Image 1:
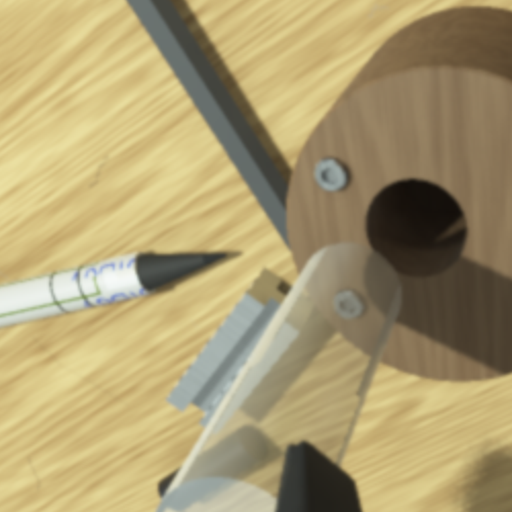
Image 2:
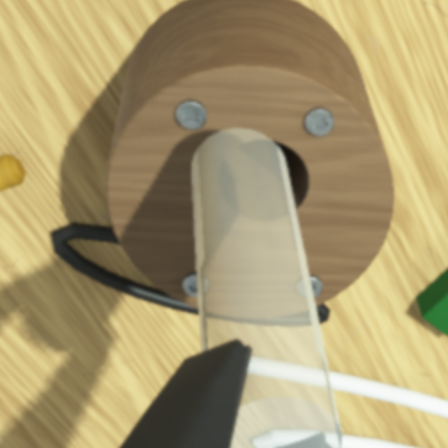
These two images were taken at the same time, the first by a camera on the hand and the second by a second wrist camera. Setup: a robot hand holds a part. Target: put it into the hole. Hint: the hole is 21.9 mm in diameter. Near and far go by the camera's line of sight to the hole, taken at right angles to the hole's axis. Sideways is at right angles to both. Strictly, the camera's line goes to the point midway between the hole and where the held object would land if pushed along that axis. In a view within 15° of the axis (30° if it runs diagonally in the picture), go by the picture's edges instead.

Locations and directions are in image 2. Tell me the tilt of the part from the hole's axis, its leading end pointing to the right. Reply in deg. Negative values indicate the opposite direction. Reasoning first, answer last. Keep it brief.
Leading end at (239, 169)
50 mm back along its center line: (256, 301)
If it were straight, that would be at (244, 295)
The difference has a component of 11.6 px to the right
At about 5.6 px/mm, that's 11.6 / 5.6 = 2.1 mm
Its tail end leans asin(2.1 / 50) = 2° that way, so its leading end points to the left
Answer: -2
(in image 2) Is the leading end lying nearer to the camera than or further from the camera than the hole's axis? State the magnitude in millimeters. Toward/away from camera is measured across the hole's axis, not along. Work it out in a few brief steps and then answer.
Image 2: leading end at (239, 169), hole at (264, 181)
Image 1: leading end at (352, 289), hole at (416, 229)
Let g be the gap along the axis, d the offset away from image 2's camera, and s the offset to the right in image 2
s ≈ -5.5 mm
In image 2 it looks -2.9 mm out along the axis: 0.46 g + 0.89 d + 0.02 s = -2.9
In image 1 it looks 16.3 mm out along the axis: 0.4 g - 0.47 d - 0.79 s = 16.3
Solving: g = 16.3 mm, d = -11.6 mm
Answer: Nearer, 11.6 mm
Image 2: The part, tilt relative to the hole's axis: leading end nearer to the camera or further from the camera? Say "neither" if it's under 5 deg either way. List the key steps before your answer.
Leading end at (239, 169)
50 mm back along its center line: (256, 301)
If it were straight, that would be at (244, 295)
The difference has a component of 7.0 px further from the camera
At about 4.55 px/mm, that's 7.0 / 4.55 = 1.5 mm
Its tail end leans asin(1.5 / 50) = 2° that way, so its leading end points nearer to the camera
Answer: neither
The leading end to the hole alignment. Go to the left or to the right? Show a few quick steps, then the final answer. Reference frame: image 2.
Leading end at (239, 169), hole at (264, 181)
Gap along the axis ≈ 16.3 mm
Pushed straight in, it lands at (238, 137)
Its miss has a component of 23.4 px to the left
Scale that way ≈ 4.25 px/mm
Offset = 23.4 / 4.25 = 5.5 mm
Answer: Right
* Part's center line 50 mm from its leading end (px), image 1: (295, 407)
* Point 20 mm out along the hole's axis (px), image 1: (399, 267)
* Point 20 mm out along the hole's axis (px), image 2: (267, 222)
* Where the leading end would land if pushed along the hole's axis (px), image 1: (368, 257)
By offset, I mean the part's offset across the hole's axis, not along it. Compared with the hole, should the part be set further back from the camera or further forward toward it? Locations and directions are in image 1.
Further forward
